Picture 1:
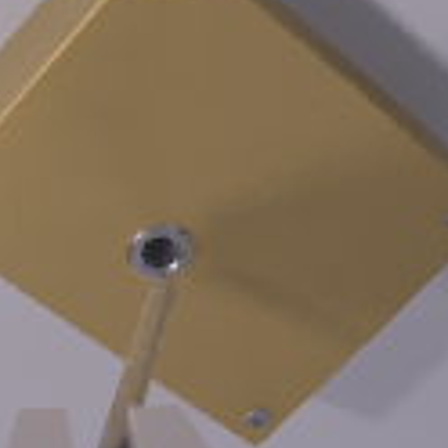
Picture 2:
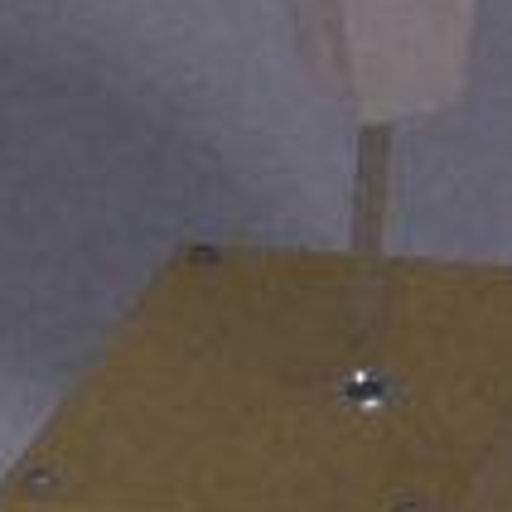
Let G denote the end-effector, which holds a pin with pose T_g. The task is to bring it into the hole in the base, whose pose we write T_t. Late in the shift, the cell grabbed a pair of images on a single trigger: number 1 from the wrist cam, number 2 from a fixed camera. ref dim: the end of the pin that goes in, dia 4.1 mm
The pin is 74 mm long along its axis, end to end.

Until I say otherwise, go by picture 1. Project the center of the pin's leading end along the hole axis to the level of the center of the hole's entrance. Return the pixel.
[163, 252]
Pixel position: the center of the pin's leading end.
[169, 272]
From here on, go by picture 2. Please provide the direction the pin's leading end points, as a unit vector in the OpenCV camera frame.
[-0.14, 0.67, 0.73]
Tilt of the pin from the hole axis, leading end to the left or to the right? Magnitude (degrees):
left, 7 degrees
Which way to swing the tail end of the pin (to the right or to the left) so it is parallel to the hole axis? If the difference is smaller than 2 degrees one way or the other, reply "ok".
left
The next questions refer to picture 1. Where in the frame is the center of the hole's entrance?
[160, 255]
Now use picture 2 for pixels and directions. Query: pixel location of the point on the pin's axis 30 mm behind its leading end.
[372, 167]
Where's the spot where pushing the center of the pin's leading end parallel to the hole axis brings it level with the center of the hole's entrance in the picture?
[359, 385]
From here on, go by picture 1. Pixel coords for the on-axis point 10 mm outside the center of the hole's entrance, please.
[169, 287]
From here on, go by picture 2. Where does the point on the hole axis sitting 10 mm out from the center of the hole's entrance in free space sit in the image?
[358, 318]
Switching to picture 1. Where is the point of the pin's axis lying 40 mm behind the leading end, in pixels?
[119, 431]
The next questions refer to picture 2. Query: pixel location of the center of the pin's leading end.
[356, 342]
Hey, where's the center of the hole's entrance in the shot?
[364, 386]
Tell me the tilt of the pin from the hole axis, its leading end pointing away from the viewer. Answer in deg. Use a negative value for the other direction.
16
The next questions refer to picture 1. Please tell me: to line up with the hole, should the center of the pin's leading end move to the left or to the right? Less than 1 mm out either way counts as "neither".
neither
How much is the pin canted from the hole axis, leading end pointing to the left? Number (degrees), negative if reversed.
-17
